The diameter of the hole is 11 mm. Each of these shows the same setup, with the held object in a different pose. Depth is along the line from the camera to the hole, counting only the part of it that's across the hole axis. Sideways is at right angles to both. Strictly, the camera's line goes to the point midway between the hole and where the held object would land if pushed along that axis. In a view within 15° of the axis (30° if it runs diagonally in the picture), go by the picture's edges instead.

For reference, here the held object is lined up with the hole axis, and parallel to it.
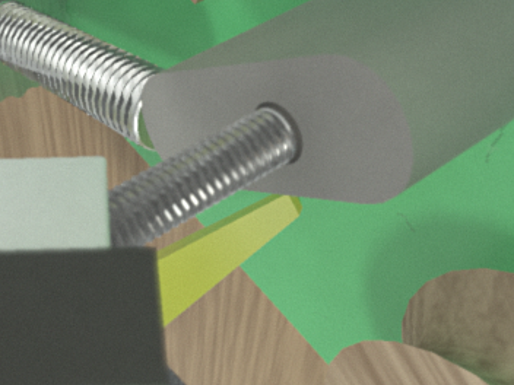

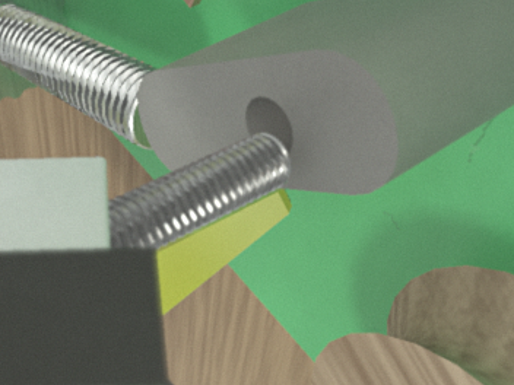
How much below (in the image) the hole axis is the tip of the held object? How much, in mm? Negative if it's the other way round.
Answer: 4.8

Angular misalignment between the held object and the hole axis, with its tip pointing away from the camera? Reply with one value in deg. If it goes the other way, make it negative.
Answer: 3

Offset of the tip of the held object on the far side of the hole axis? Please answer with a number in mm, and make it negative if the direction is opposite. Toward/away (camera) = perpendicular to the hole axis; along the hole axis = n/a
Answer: -0.2

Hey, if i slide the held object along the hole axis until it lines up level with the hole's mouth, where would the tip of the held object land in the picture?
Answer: [283, 152]

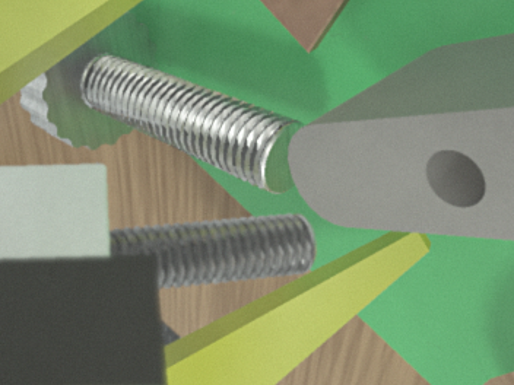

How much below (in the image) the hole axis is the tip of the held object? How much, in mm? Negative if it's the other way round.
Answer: -5.9

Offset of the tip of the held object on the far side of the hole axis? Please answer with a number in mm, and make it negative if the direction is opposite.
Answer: 2.8

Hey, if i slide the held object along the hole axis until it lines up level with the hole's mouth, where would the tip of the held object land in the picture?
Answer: [422, 159]

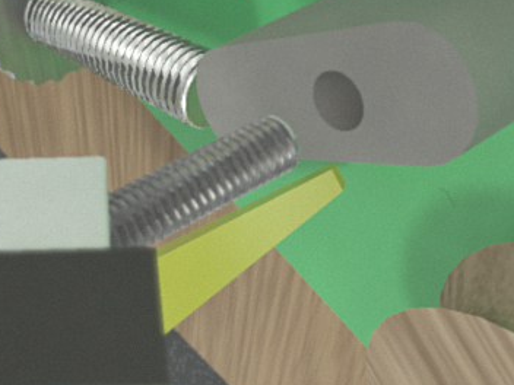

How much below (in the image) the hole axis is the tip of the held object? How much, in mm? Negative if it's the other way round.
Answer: 1.3

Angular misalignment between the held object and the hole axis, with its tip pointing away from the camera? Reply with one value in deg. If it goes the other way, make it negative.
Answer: 0

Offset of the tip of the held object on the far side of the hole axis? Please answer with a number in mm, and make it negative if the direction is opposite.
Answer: -1.0

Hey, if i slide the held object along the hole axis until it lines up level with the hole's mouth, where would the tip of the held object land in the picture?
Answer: [345, 106]

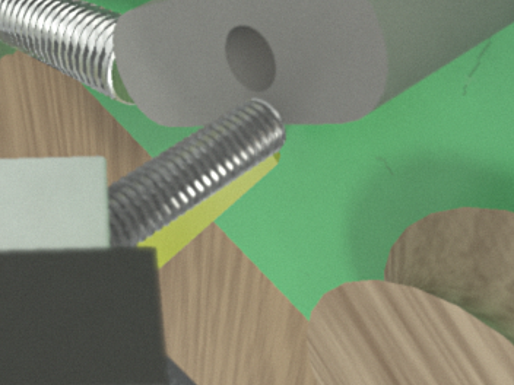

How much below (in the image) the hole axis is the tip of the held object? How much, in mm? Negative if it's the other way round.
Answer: 10.2

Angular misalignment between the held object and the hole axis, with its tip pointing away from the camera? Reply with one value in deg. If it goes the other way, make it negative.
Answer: 1

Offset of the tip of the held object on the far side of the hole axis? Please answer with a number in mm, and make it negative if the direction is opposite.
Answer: 4.1

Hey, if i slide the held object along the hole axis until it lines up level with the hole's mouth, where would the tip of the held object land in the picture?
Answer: [265, 123]

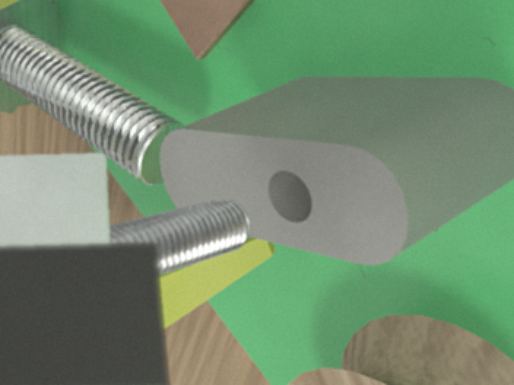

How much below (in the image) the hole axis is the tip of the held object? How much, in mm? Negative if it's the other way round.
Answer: -0.8

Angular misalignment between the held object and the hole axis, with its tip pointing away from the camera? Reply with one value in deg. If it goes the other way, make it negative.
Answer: 18

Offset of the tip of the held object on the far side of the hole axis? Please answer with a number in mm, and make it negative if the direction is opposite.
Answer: -1.4

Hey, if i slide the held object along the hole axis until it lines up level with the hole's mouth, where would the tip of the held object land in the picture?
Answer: [292, 191]

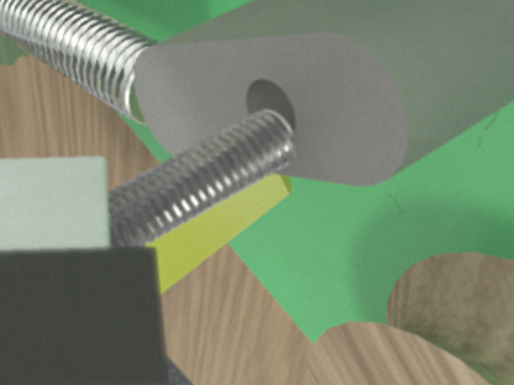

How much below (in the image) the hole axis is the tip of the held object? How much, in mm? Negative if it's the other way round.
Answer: 3.9

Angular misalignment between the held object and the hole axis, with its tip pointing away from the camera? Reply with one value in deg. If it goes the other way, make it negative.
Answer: 0

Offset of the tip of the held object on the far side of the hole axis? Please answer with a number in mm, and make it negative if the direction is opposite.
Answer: 1.4

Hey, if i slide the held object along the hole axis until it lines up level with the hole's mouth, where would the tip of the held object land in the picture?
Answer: [276, 135]

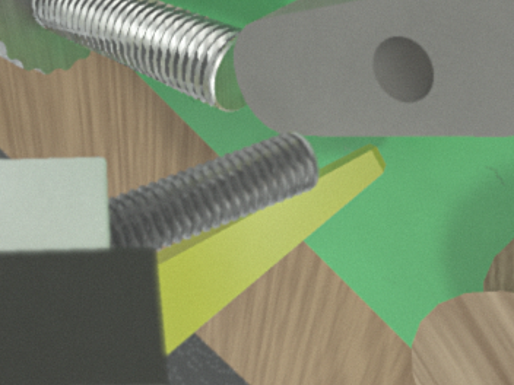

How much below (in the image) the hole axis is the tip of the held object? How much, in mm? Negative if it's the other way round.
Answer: 3.7

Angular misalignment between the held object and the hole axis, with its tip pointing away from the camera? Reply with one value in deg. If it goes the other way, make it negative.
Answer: -7

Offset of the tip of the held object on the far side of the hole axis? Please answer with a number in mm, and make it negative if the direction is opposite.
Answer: 6.6

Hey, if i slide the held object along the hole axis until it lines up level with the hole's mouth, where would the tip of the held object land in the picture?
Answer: [387, 106]
